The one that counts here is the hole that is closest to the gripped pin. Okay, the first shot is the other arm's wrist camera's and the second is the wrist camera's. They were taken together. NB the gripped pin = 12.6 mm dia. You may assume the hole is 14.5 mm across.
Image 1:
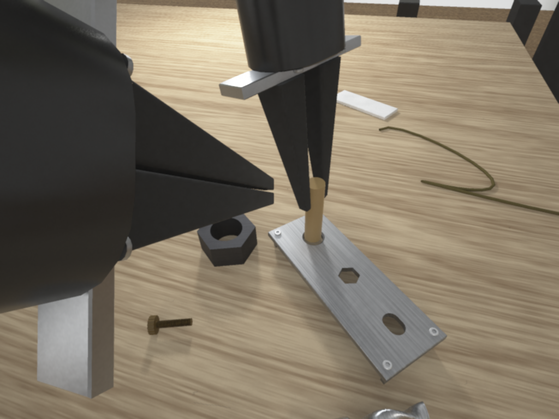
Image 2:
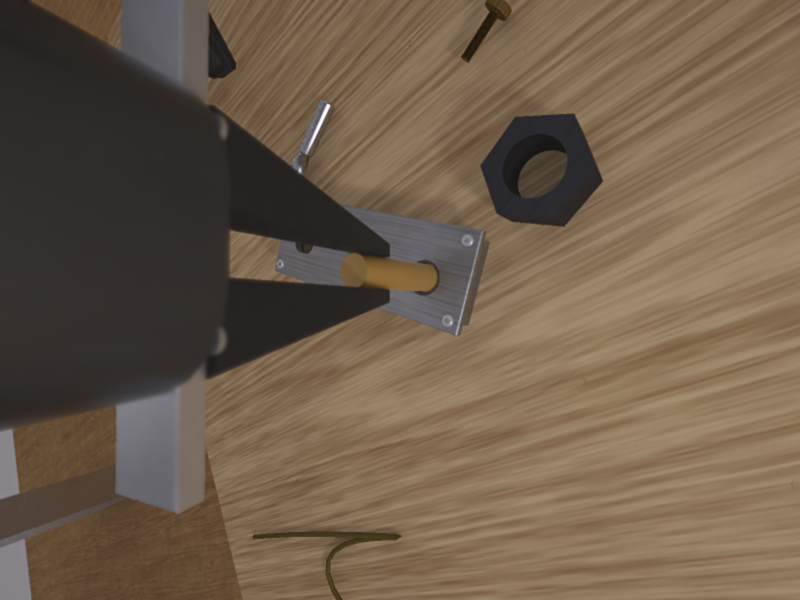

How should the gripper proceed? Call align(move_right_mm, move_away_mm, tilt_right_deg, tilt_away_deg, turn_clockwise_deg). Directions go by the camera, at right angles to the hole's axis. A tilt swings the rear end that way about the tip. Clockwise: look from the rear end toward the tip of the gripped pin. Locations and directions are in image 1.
align(0.6, -0.5, 0, 0, 0)
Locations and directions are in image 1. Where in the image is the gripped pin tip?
(312, 236)
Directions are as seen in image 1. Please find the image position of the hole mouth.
(313, 236)
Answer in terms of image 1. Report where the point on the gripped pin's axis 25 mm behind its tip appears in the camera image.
(314, 212)
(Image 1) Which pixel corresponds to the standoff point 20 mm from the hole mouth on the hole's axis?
(314, 217)
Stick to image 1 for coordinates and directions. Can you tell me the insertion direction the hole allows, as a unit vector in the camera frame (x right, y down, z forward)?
[0.03, 0.73, 0.68]
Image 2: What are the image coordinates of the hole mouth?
(423, 277)
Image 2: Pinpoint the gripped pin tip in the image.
(424, 277)
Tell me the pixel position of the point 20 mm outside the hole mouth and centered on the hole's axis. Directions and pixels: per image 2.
(399, 275)
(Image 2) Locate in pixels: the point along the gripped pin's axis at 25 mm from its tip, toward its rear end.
(394, 274)
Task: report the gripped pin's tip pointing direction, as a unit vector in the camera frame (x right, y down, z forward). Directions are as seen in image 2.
[0.56, 0.01, 0.83]
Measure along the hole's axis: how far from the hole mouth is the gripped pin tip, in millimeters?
0.2 mm
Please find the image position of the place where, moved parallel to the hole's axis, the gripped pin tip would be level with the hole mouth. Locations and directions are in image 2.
(425, 277)
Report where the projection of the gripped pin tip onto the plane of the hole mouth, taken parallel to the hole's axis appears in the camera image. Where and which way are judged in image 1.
(312, 236)
